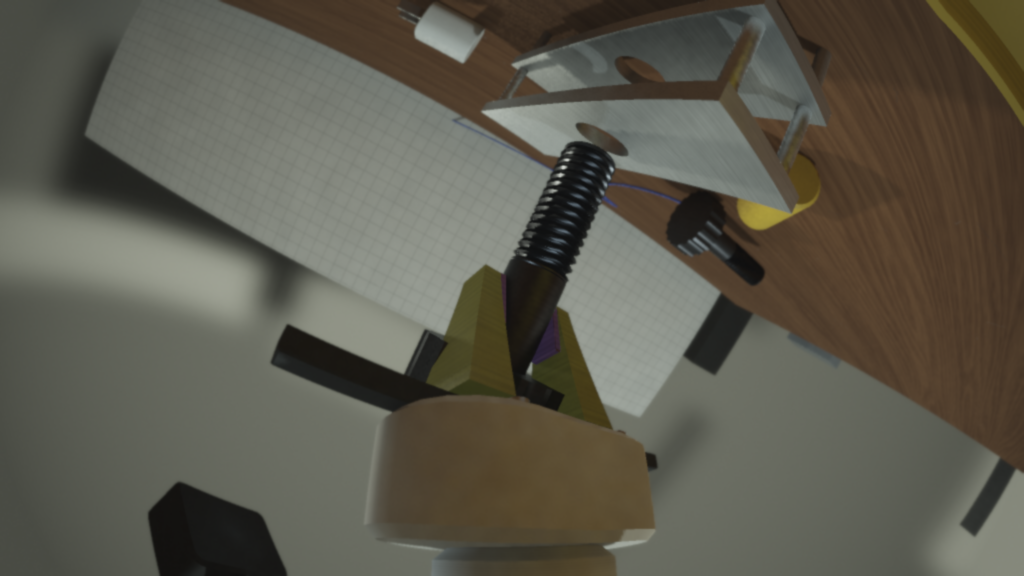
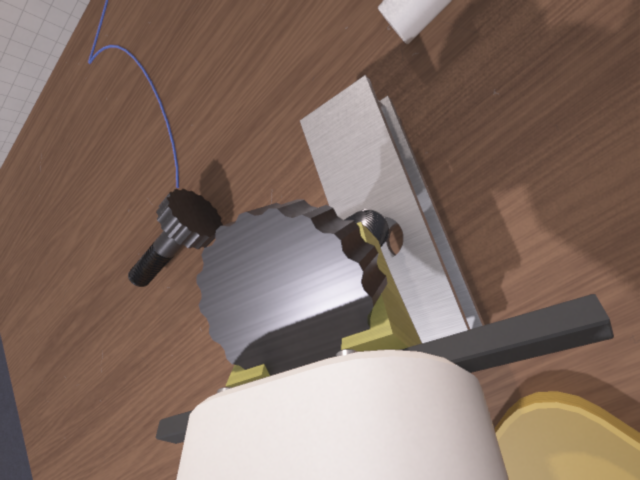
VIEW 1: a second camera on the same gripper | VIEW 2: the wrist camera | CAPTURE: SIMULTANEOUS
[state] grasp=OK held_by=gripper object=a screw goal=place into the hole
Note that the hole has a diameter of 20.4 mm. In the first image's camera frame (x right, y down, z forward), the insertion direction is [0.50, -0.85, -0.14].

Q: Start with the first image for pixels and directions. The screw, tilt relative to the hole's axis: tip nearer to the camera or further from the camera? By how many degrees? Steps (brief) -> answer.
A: If it were straight, the screw would be seen about 77° from end-on
It's seen about 60° from end-on
Its back end leans 77 - 60 = 17° nearer to the camera, so its tip points further from the camera
Answer: Further, 17°

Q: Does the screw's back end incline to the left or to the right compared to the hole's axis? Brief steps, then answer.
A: Tip at (590, 157)
50 mm back along its center line: (531, 286)
If it were straight, that would be at (517, 280)
The difference has a component of 14.3 px to the right
At about 3.03 px/mm, that's 14.3 / 3.03 = 4.7 mm
Its back end leans asin(4.7 / 50) = 5° that way, so its tip points to the left
Answer: Right

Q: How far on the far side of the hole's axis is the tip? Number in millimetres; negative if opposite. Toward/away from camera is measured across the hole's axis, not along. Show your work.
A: The first image: tip at (590, 157), hole at (601, 139)
The second image: tip at (368, 229), hole at (382, 238)
Let g be the gap along the axis, d the offset away from the first image's camera, and s the offset to the right in the first image
s ≈ -0.4 mm
In the first image it looks 7.5 mm out along the axis: 0.96 g + 0.28 d = 7.5
In the second image it looks 6.7 mm out along the axis: 0.38 g + 0.77 d + 0.51 s = 6.7
Solving: g = 6.1 mm, d = 6.0 mm
Answer: 6.0
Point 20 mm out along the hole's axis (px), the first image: (572, 189)
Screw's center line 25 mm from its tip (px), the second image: (353, 242)
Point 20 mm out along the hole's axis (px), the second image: (364, 237)
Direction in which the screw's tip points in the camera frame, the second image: [0.36, -0.23, 0.90]
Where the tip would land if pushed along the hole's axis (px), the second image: (373, 230)
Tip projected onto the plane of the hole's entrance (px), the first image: (598, 143)
